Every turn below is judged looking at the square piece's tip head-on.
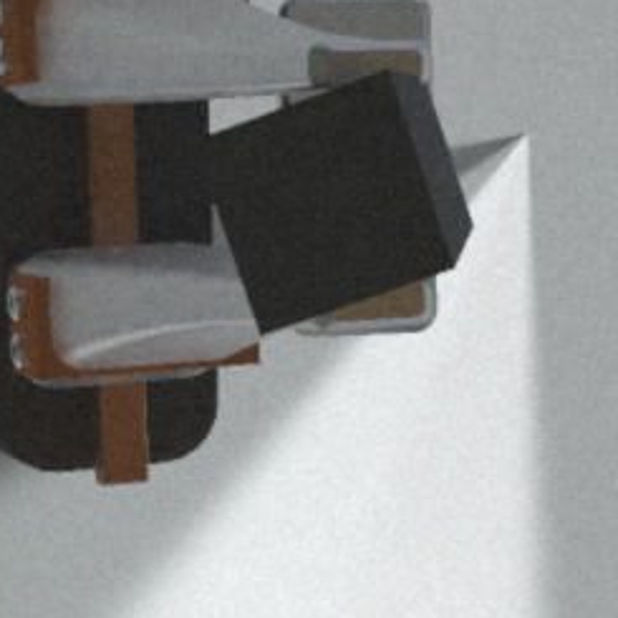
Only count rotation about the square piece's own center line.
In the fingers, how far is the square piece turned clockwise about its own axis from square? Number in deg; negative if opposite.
-18
